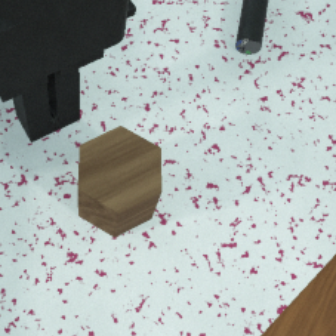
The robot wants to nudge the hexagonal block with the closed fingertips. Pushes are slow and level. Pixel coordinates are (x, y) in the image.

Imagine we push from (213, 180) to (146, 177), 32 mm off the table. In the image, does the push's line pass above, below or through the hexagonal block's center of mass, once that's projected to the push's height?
Through it

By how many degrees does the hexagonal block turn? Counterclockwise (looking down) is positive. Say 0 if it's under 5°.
0
